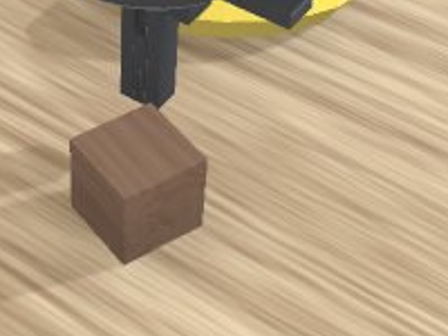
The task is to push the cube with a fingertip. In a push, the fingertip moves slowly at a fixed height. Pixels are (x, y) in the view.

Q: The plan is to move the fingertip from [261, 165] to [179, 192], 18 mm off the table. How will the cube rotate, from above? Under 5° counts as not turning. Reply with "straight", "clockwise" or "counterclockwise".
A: clockwise
